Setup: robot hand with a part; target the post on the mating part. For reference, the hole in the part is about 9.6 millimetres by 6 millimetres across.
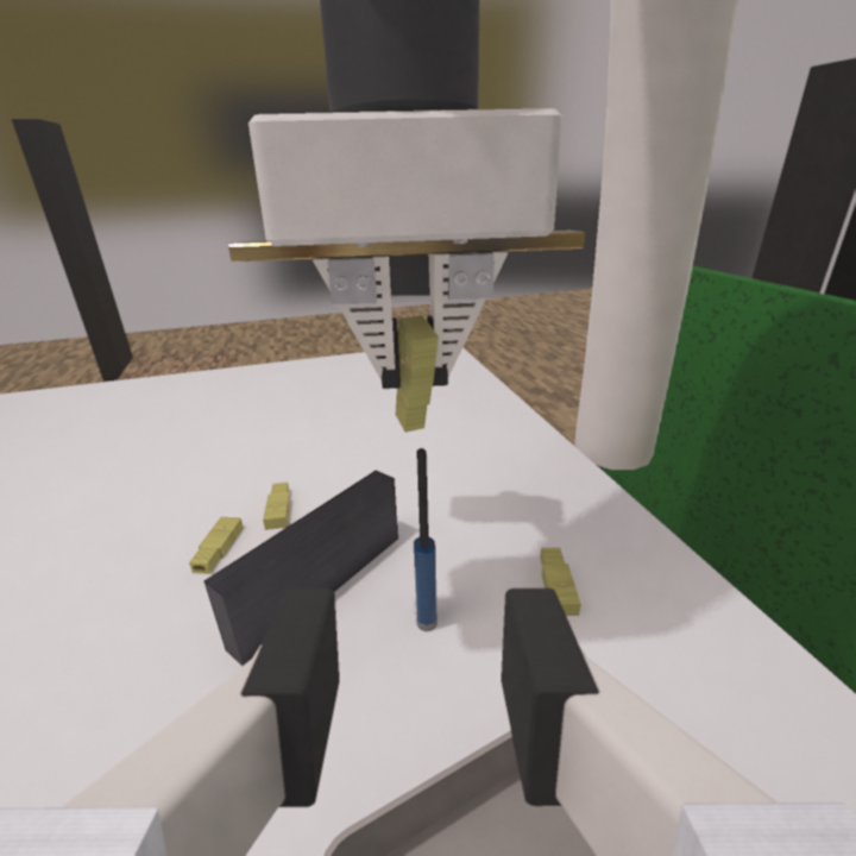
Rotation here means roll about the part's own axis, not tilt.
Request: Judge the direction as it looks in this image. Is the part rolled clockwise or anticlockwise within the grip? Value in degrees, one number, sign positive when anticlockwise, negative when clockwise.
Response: 18
